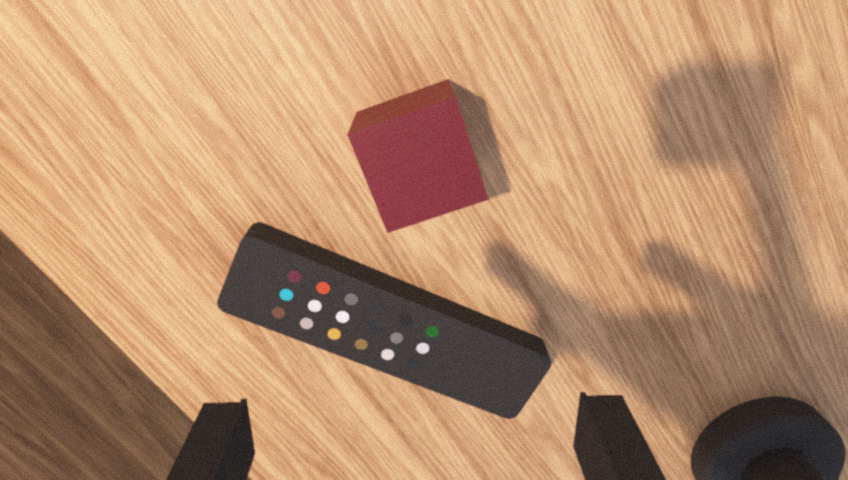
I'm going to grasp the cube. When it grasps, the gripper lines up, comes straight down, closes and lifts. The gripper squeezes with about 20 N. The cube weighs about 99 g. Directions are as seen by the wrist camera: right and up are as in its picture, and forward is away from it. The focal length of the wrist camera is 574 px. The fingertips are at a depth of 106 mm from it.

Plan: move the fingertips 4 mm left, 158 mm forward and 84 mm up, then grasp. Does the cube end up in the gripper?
Yes
